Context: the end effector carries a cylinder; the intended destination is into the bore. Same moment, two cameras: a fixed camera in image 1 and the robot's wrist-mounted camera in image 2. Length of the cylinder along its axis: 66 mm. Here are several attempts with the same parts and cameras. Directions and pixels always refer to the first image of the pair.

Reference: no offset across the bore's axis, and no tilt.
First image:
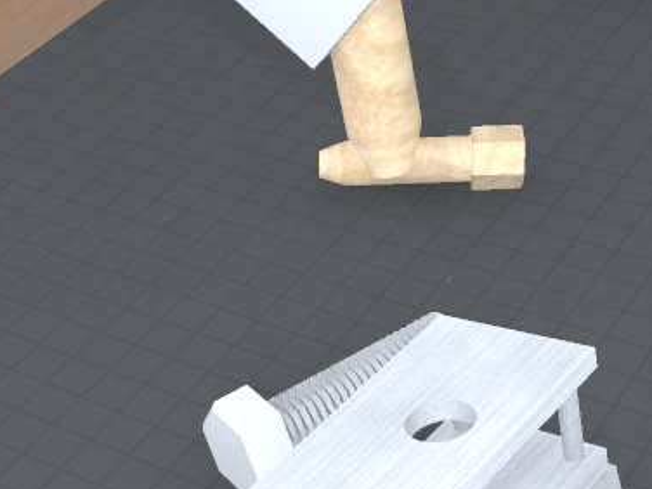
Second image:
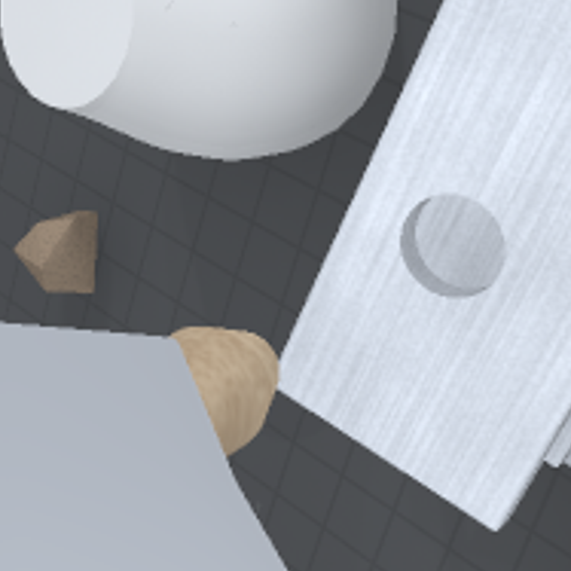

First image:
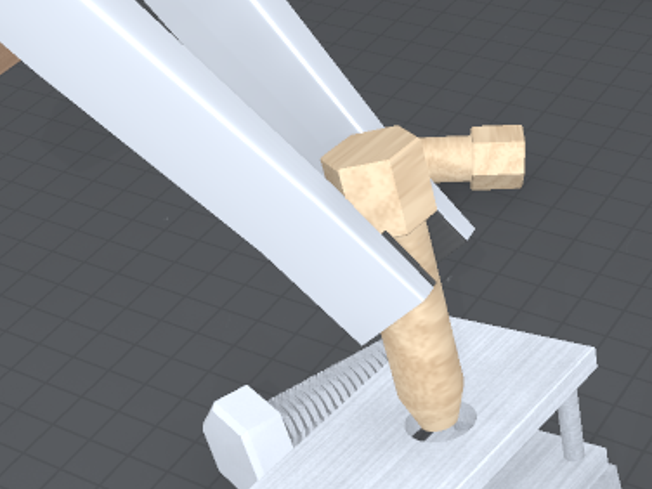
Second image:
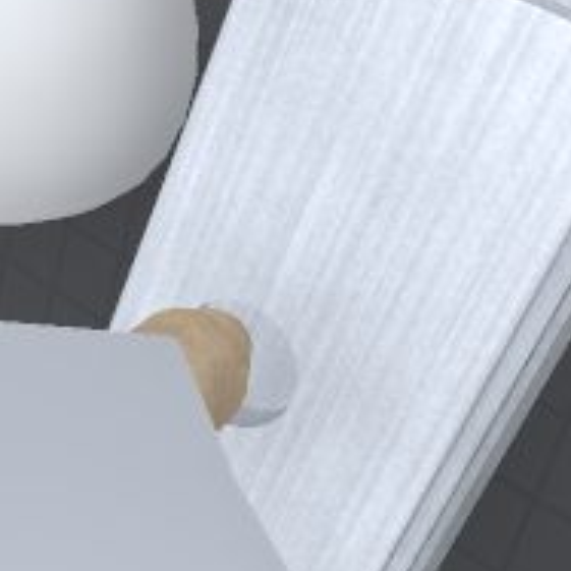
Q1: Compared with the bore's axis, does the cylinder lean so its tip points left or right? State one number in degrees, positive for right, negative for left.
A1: 3
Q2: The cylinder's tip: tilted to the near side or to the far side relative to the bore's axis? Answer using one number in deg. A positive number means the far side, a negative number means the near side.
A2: -3
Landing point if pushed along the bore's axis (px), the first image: (440, 430)

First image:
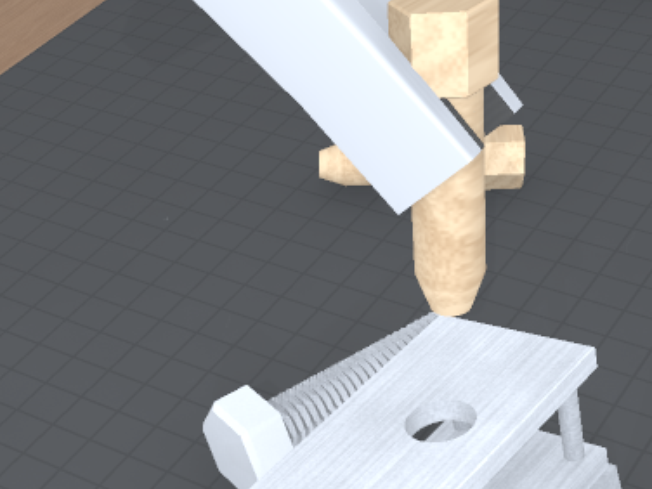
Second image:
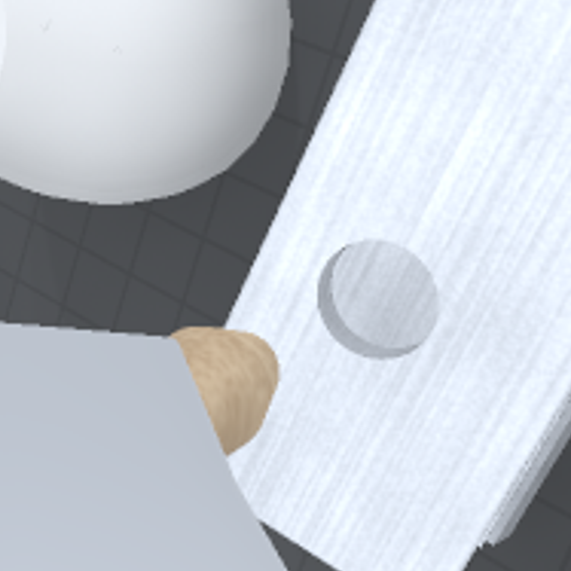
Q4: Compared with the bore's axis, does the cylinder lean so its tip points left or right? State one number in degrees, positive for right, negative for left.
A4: -7
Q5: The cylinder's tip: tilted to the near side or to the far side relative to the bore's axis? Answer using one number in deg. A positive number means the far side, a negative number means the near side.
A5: -1
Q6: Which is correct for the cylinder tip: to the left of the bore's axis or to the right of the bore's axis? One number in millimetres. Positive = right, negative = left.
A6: 7
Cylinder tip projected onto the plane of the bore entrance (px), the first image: (470, 414)

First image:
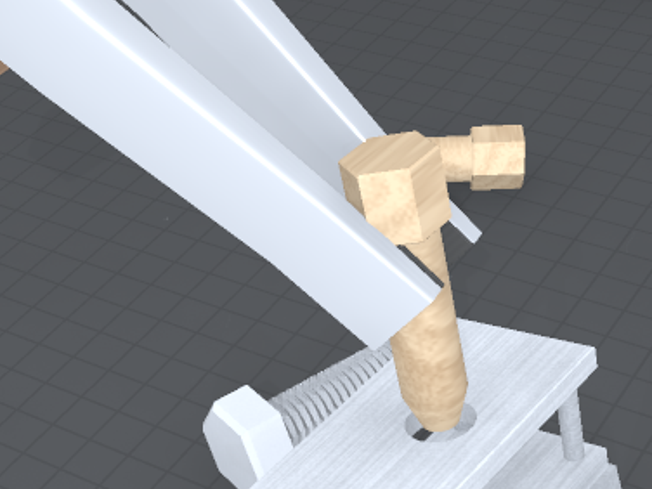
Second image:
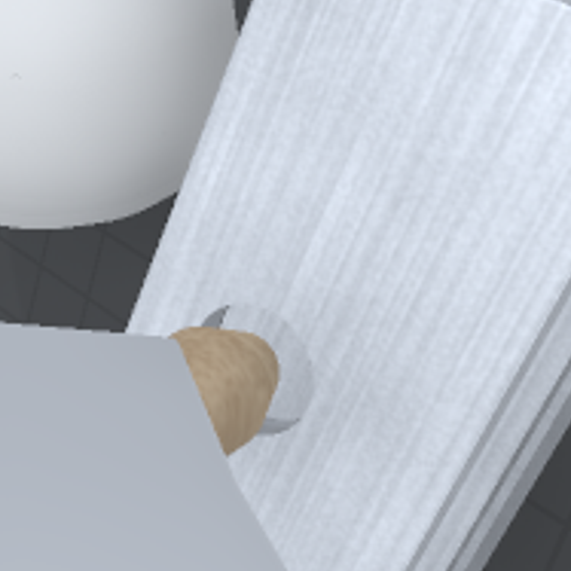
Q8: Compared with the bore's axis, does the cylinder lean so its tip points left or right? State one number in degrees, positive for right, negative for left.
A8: 0
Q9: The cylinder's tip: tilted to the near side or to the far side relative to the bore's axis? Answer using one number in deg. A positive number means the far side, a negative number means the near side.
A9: 0
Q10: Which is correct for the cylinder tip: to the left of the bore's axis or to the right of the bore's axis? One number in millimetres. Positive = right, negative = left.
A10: 0
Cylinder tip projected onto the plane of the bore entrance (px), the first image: (441, 422)

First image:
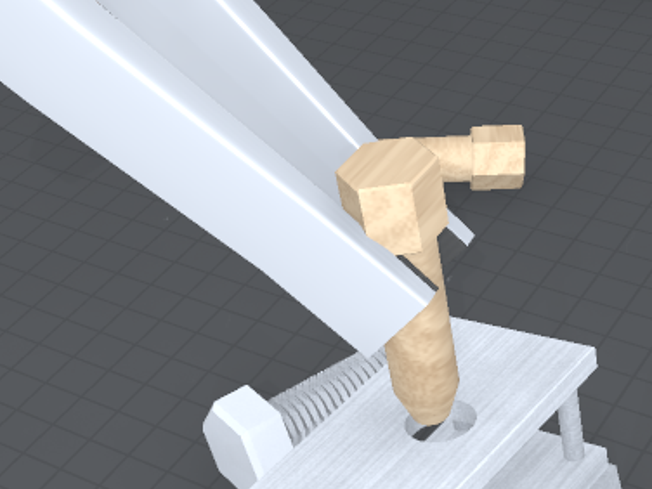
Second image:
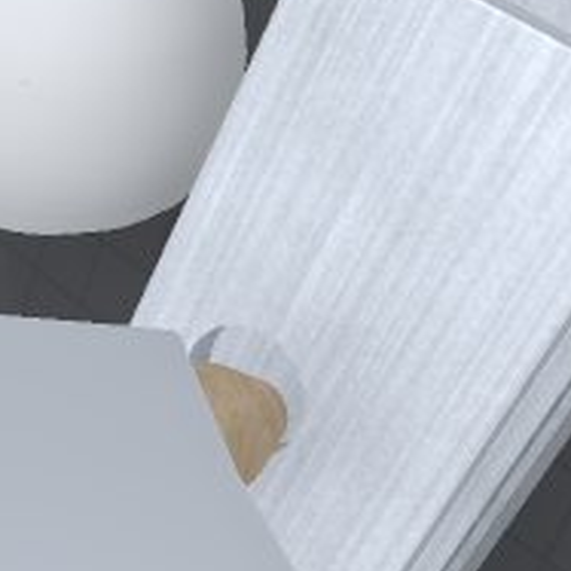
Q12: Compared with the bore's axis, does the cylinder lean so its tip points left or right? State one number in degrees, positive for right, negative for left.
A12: -1
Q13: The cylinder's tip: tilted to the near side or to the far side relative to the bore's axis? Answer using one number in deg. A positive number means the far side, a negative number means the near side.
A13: 6
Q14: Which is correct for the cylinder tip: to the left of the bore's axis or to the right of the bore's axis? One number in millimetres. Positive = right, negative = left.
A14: -2
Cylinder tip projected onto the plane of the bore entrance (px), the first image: (431, 415)
